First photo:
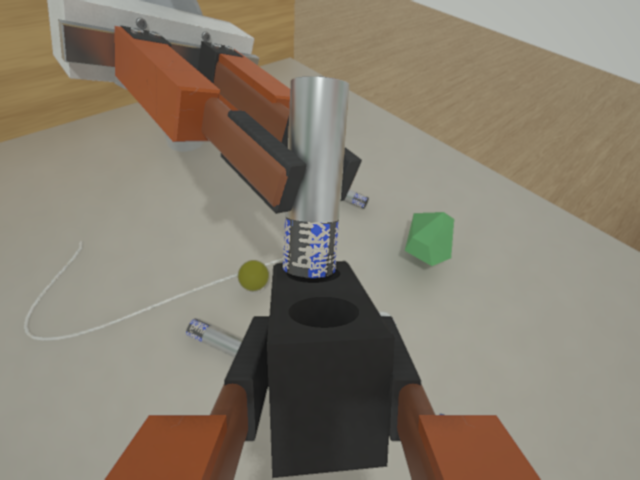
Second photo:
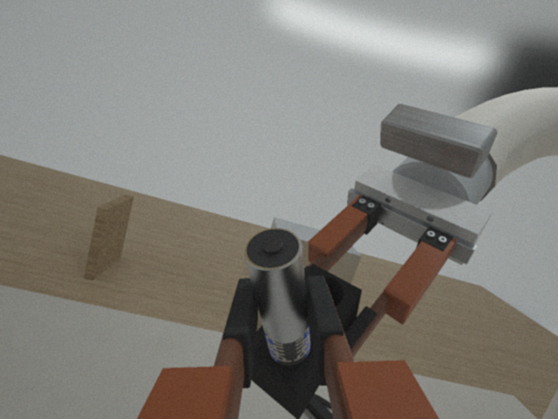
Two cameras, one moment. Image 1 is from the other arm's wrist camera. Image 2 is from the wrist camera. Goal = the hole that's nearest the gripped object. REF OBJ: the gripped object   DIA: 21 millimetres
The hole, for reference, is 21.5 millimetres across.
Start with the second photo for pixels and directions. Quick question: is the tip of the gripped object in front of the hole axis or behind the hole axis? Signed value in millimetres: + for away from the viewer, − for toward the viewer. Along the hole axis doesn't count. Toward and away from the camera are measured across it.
-2.7

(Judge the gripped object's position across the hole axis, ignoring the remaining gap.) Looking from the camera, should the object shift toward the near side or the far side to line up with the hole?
Far side

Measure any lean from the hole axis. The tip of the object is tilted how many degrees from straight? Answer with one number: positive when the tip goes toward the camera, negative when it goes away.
+2.8°

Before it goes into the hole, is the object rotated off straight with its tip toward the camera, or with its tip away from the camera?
It's rotated with its tip toward the camera.

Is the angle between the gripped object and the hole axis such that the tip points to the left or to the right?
Right

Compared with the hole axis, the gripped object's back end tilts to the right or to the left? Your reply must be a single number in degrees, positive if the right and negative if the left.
-2.3
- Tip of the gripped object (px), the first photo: (309, 269)
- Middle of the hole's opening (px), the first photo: (313, 273)
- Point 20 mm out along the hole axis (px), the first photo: (313, 224)
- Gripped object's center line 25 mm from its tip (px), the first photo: (312, 207)
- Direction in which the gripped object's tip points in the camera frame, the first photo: [-0.07, 0.97, 0.24]
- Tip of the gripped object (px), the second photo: (289, 344)
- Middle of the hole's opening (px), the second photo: (289, 340)
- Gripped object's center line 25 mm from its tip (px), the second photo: (284, 316)
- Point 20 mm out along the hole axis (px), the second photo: (287, 320)
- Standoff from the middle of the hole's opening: 1.1 mm
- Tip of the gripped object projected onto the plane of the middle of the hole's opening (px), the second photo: (289, 345)
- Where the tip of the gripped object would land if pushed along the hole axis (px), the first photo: (309, 271)

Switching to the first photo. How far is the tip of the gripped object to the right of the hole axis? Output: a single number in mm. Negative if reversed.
-1.8

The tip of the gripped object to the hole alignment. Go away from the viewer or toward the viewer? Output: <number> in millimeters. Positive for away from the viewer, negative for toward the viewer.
-2.0
